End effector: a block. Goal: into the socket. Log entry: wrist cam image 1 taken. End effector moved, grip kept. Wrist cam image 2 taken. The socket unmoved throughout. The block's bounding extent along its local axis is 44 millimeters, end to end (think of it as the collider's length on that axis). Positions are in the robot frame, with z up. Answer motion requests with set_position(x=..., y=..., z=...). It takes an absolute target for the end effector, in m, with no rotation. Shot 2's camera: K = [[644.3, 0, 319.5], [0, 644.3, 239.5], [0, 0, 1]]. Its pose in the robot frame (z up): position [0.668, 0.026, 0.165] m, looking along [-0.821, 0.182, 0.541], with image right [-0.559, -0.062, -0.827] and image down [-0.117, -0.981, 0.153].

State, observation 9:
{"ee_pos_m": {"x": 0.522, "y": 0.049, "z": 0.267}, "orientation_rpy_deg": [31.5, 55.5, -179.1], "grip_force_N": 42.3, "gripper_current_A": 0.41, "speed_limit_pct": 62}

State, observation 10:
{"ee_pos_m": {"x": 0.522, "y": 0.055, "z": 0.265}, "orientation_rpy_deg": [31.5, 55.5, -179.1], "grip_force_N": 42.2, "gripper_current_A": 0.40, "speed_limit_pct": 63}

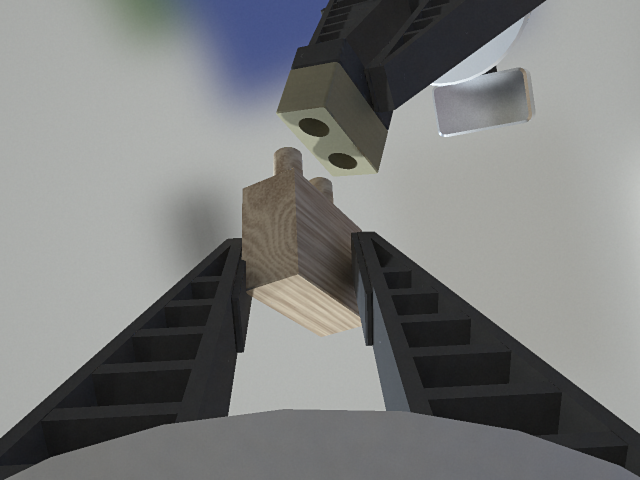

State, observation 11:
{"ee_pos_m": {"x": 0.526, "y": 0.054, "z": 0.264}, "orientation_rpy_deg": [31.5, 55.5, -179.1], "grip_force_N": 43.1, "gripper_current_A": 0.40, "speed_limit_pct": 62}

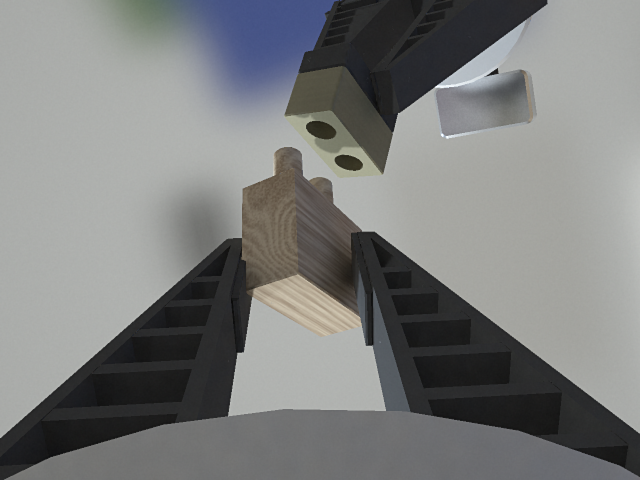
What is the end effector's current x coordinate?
0.526
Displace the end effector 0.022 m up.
set_position(x=0.526, y=0.054, z=0.286)
